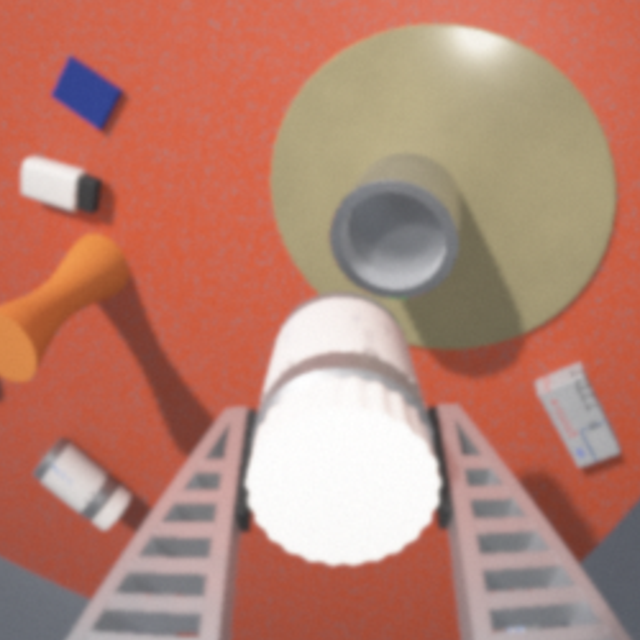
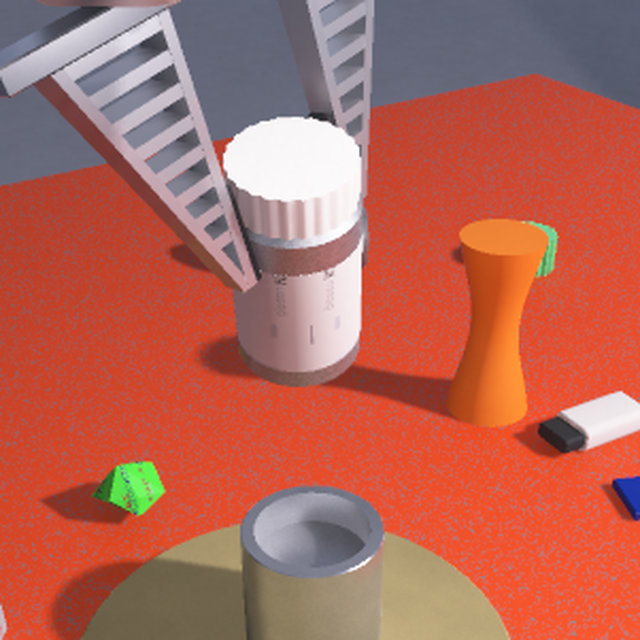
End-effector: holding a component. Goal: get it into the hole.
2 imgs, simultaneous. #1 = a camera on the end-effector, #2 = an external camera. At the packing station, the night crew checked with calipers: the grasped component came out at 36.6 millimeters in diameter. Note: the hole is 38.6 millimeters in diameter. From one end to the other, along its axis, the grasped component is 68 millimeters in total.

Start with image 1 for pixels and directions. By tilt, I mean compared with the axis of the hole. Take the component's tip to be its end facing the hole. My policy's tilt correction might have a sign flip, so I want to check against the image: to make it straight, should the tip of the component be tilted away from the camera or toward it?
The tip should be tilted toward the camera.

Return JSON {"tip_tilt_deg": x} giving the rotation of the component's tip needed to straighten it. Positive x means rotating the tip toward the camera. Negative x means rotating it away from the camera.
{"tip_tilt_deg": 14}

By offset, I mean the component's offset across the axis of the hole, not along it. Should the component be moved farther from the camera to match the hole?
No

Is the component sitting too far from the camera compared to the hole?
Yes

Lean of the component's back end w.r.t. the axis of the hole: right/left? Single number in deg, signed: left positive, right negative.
-9

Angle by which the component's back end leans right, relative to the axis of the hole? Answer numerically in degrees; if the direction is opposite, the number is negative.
9
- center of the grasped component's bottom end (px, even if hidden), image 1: (341, 351)
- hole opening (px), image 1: (392, 242)
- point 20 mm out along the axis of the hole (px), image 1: (384, 263)
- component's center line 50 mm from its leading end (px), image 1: (342, 441)
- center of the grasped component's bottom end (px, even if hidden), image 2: (299, 346)
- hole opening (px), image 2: (312, 528)
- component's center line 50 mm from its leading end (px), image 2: (293, 215)
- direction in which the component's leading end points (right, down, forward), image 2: [0.01, 0.62, 0.78]
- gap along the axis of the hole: 63.2 mm
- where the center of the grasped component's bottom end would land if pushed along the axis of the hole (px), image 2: (302, 509)
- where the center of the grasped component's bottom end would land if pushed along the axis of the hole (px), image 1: (377, 263)

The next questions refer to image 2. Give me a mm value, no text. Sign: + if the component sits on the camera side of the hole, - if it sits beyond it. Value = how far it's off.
-10.2

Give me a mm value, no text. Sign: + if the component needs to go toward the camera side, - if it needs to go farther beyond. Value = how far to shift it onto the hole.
10.2
